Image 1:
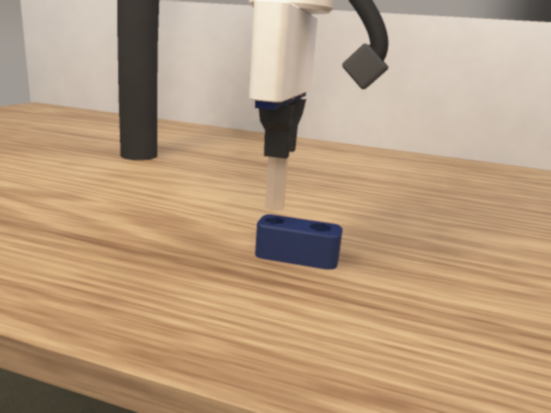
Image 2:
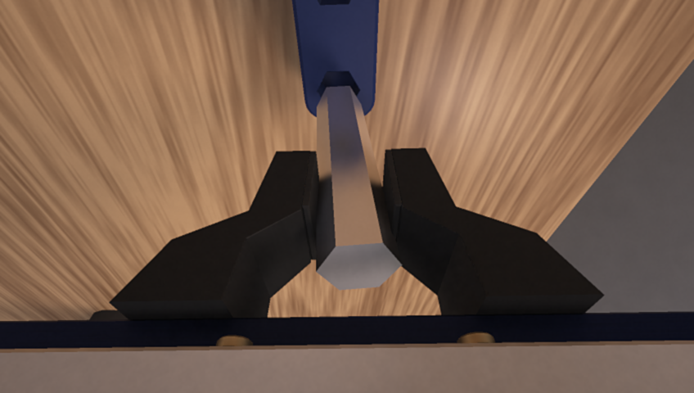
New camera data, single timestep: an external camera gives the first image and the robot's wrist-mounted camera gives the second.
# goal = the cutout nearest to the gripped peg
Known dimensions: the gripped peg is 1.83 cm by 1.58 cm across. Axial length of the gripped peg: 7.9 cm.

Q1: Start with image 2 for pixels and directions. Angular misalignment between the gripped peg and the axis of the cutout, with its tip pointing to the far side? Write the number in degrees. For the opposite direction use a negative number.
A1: 1
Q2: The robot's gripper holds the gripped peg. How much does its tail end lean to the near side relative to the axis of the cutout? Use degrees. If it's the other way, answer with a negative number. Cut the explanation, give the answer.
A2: 1
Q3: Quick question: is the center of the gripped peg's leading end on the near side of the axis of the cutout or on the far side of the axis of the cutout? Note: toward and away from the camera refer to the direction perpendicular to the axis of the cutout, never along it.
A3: far side
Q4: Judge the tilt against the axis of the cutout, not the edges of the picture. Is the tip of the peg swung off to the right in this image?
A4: No.
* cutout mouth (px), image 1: [274, 220]
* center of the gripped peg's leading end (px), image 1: [274, 207]
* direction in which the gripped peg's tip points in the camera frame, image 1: [-0.07, 0.92, 0.38]
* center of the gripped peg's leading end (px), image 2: [339, 105]
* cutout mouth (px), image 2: [338, 90]
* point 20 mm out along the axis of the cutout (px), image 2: [338, 111]
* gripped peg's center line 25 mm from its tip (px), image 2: [342, 136]
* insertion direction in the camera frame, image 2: [-0.02, -0.67, 0.74]
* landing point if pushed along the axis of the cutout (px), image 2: [338, 93]
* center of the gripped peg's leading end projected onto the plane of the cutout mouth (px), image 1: [273, 220]
